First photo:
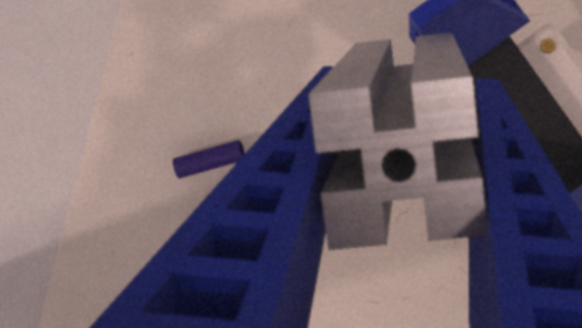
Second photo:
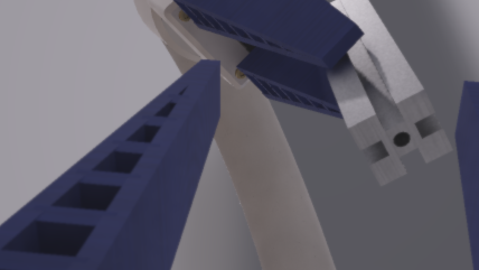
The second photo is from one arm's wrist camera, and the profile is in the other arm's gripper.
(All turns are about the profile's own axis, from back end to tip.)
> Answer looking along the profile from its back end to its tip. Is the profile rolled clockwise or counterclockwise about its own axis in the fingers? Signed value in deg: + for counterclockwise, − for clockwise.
+10.8
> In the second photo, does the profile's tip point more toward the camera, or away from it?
toward
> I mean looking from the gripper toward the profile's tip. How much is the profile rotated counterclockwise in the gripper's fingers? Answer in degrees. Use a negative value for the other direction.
+10.8
